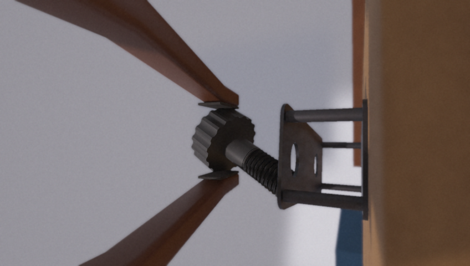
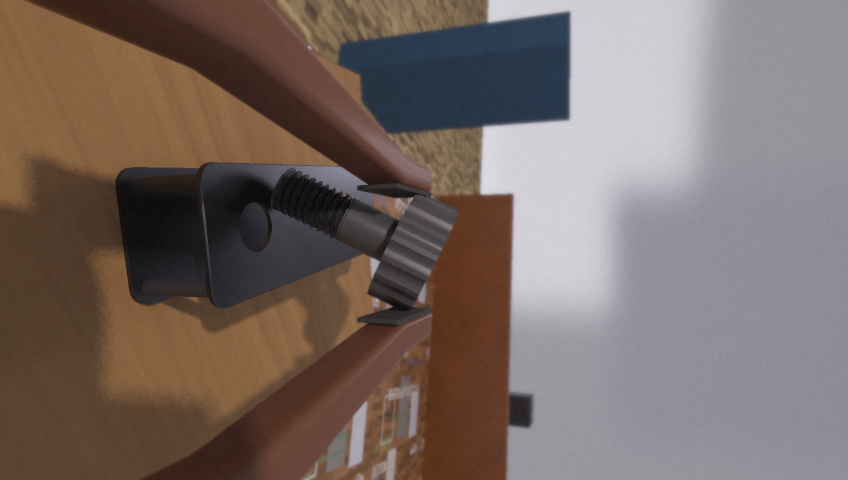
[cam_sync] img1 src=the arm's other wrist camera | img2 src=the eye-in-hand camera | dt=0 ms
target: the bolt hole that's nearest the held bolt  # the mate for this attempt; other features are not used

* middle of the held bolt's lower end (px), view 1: [287, 185]
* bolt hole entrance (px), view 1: [291, 159]
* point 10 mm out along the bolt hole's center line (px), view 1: [270, 158]
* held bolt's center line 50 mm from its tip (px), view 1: [223, 139]
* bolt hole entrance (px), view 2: [256, 227]
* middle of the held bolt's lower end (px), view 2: [282, 187]
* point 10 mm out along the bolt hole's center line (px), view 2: [283, 226]
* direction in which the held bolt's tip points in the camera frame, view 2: [-0.90, -0.44, 0.00]
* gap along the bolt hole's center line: 4.2 mm
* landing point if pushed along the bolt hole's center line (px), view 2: [271, 188]
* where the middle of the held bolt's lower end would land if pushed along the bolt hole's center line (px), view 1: [295, 185]
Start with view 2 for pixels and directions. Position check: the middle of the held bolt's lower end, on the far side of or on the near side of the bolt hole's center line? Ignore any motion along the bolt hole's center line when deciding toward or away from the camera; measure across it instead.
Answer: far side
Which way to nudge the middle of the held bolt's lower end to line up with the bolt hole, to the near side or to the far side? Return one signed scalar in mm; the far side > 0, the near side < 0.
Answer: -9.2
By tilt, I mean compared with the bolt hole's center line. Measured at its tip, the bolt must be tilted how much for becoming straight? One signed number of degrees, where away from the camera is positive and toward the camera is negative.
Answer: +15°
